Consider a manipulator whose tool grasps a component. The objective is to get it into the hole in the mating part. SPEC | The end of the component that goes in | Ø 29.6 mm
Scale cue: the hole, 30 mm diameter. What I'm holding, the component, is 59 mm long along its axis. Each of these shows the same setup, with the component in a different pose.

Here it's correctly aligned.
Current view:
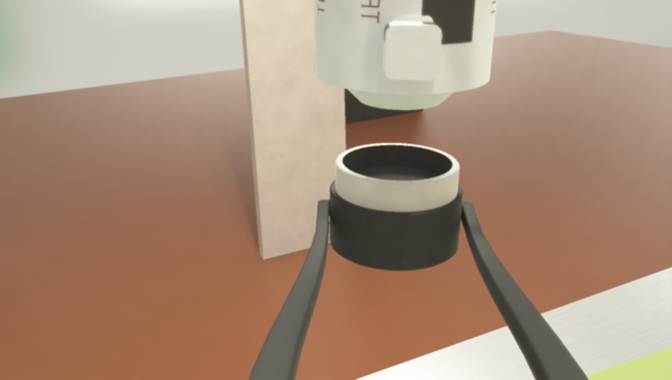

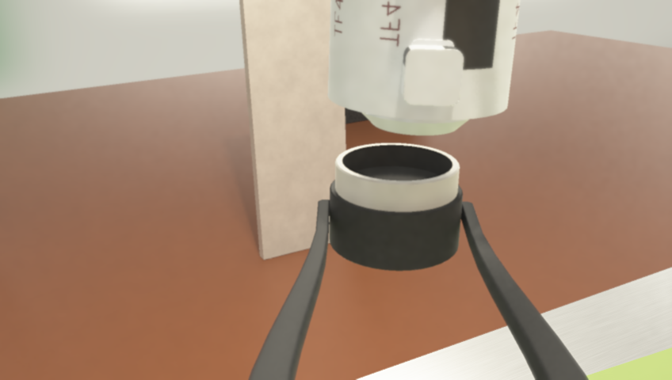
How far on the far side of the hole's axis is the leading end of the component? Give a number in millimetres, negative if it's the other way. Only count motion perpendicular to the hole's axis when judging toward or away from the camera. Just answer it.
-6.1
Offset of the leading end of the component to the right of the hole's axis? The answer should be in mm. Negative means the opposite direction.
4.1
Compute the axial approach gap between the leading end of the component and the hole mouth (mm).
12.3

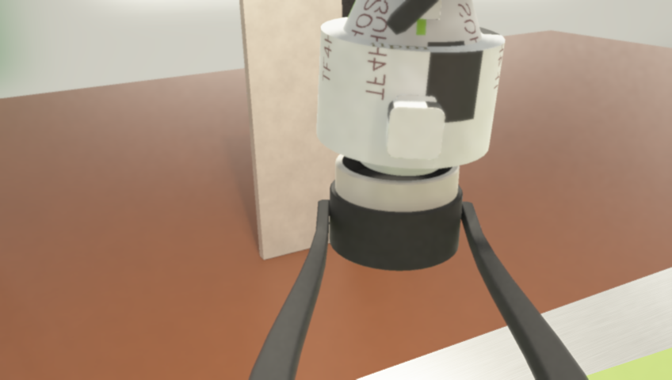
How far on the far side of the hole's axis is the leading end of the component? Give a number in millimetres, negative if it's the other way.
-3.4
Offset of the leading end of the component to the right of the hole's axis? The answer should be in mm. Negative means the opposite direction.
0.7
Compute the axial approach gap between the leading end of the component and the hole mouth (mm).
1.6

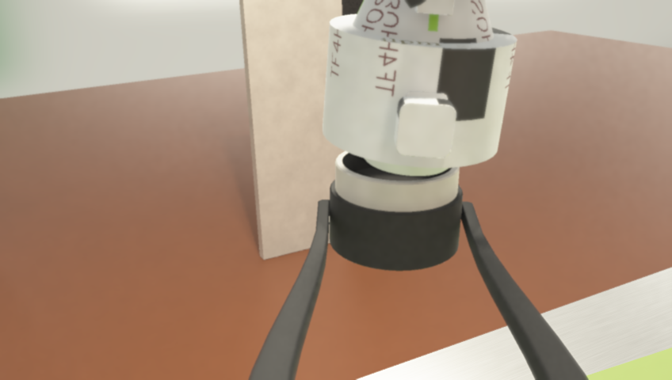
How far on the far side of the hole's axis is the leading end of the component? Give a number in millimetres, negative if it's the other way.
-6.4
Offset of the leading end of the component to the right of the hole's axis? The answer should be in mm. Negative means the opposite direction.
2.4
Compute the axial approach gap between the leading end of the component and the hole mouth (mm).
2.6

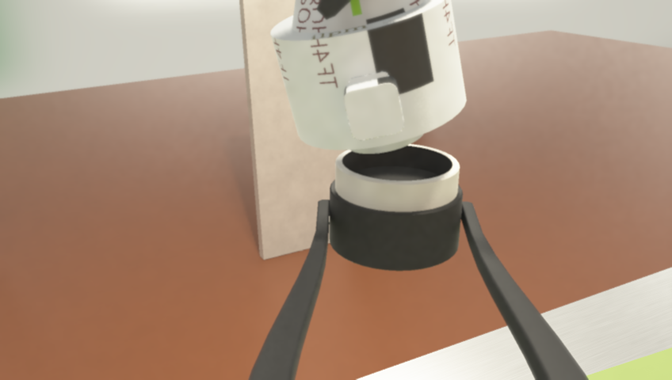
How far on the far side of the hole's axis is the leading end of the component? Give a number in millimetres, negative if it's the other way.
-0.4
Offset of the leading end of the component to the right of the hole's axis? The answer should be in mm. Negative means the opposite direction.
-3.4
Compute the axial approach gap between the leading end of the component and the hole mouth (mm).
7.2

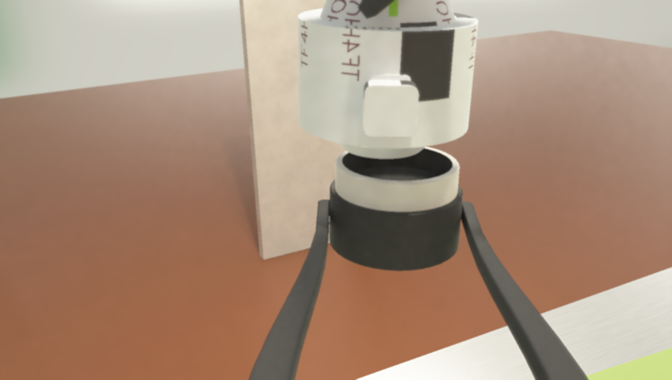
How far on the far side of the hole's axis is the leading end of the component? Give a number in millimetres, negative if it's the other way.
0.2
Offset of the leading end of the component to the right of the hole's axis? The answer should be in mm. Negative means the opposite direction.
-4.4
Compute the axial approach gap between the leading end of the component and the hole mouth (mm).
4.3
